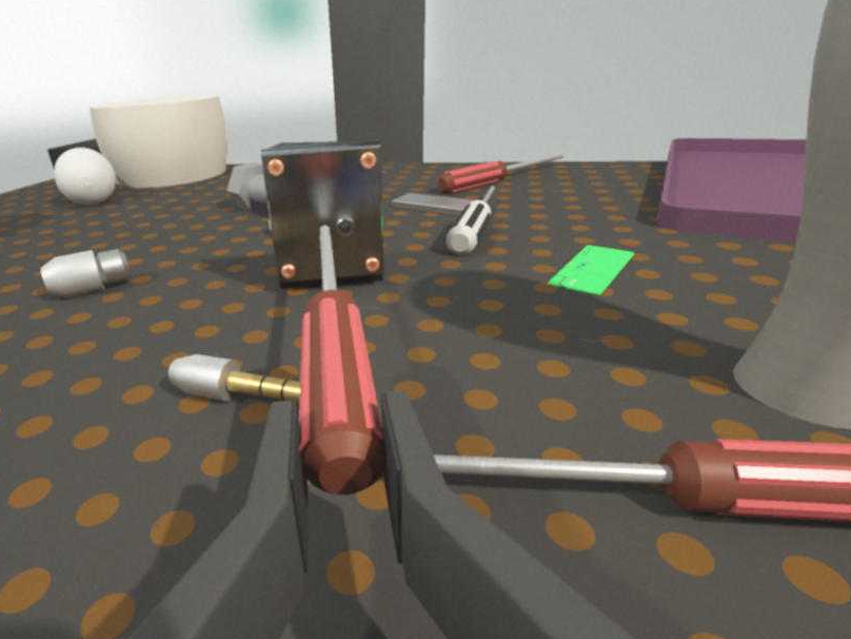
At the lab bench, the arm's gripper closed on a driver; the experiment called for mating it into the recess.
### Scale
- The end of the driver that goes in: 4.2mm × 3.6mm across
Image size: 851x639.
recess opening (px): [345, 227]
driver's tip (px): [324, 229]
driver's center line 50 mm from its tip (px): [328, 274]
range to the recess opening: 21.6 cm
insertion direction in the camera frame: [-0.06, -0.48, 0.88]
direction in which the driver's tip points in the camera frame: [-0.06, -0.48, 0.88]
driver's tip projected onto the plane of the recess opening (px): [324, 228]
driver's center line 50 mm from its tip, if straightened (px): [328, 274]
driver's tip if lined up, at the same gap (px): [345, 228]

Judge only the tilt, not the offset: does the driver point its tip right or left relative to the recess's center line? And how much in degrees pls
0°

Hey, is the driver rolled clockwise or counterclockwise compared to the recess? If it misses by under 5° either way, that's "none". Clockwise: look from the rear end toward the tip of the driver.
none
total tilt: 0°
